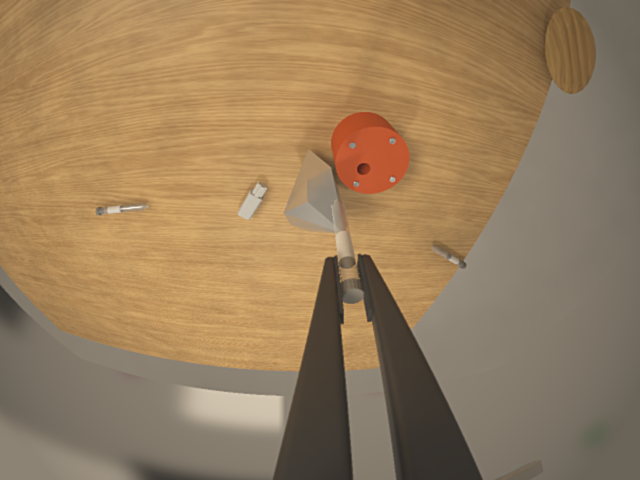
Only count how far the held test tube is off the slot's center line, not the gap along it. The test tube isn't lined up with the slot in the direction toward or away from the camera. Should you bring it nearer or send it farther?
Nearer
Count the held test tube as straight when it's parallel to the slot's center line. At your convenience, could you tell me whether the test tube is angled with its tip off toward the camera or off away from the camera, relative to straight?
Away
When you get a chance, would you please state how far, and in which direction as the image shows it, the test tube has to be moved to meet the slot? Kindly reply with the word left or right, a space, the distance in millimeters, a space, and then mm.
right 29.2 mm
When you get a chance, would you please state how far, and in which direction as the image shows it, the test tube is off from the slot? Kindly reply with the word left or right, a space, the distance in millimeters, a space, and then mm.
left 29.2 mm
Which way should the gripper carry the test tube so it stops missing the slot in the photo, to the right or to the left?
It should carry it to the right.
